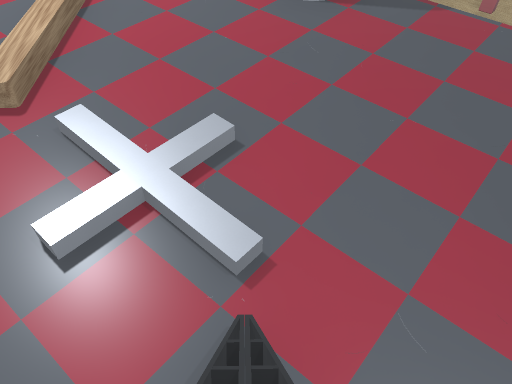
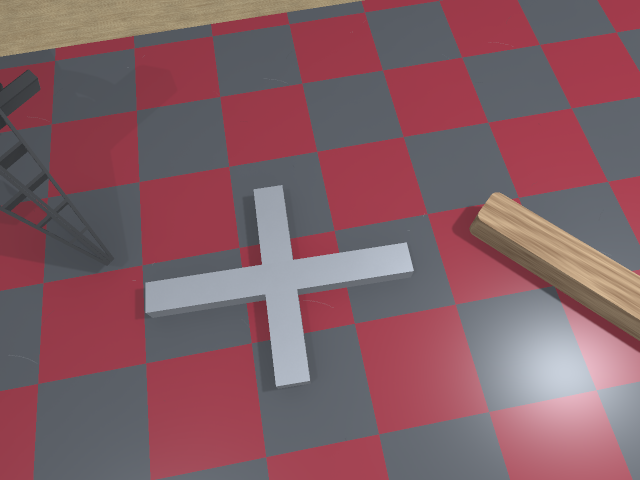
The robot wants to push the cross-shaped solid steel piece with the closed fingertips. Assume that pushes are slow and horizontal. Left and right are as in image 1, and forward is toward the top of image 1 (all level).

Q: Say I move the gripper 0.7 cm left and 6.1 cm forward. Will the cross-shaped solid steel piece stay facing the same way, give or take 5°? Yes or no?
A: No

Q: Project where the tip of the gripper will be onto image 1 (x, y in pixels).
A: [231, 204]

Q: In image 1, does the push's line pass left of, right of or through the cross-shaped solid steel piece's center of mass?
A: Right of it

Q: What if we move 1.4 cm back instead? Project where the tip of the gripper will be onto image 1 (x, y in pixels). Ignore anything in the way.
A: [244, 368]

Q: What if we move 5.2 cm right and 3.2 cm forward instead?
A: [368, 258]
